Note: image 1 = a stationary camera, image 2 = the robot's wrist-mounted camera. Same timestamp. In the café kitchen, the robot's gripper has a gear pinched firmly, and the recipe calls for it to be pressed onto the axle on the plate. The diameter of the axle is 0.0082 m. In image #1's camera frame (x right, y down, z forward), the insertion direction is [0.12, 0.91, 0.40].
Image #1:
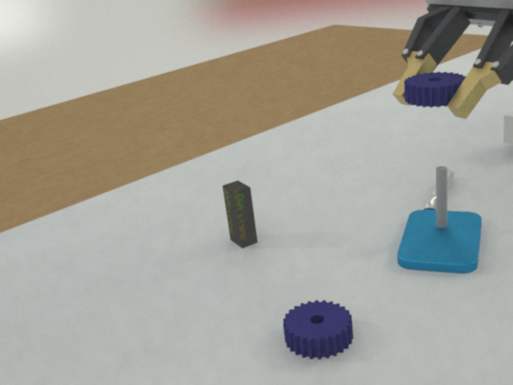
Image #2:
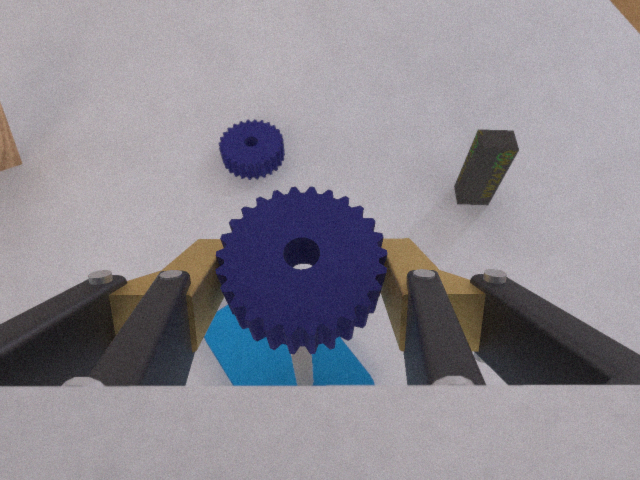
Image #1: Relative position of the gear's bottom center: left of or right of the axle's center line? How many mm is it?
4 mm left
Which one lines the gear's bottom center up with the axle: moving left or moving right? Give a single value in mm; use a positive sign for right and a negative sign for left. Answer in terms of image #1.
4
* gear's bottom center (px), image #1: [435, 98]
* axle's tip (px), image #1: [441, 168]
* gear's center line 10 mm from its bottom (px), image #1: [435, 85]
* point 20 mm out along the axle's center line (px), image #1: [441, 143]
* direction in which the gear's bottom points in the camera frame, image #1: [0.12, 0.91, 0.40]
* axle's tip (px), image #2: [300, 350]
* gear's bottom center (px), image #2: [303, 278]
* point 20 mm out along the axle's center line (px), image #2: [298, 332]
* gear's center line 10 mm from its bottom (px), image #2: [302, 261]
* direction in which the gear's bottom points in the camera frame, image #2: [0.00, 0.53, 0.85]
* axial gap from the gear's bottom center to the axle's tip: 55 mm
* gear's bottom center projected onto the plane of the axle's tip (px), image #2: [308, 342]
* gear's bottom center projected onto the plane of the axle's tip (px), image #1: [435, 168]
